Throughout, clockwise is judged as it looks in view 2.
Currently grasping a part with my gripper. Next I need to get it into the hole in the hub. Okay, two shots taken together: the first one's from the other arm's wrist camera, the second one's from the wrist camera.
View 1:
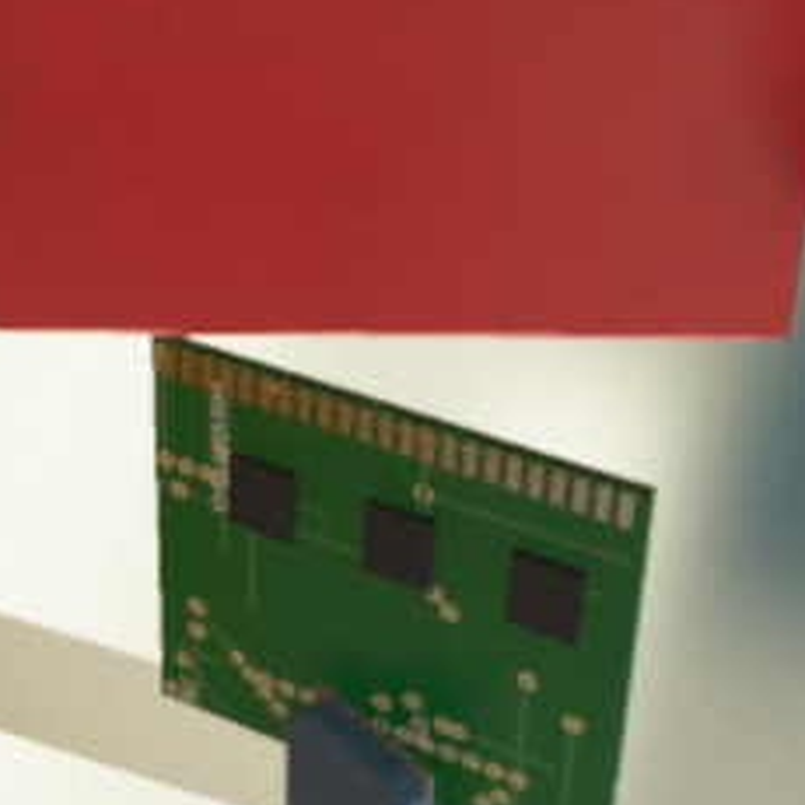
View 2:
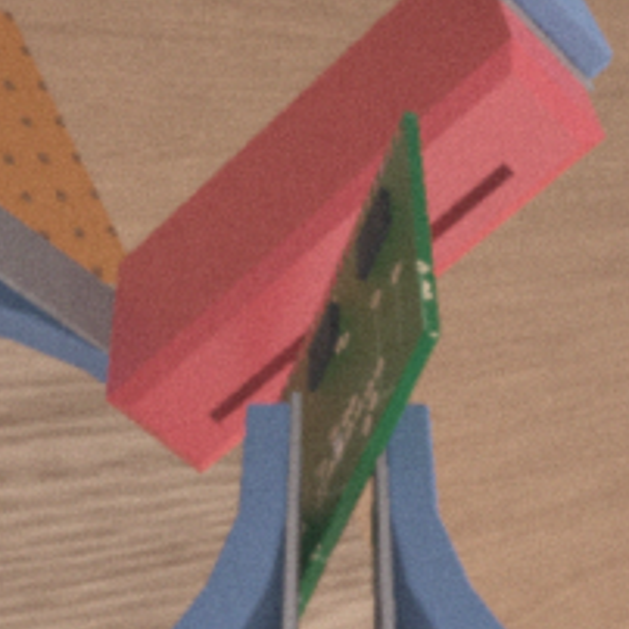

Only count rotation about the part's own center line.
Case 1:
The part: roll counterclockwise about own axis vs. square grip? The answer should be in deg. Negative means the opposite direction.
-21
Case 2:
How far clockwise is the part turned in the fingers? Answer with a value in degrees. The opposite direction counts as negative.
21
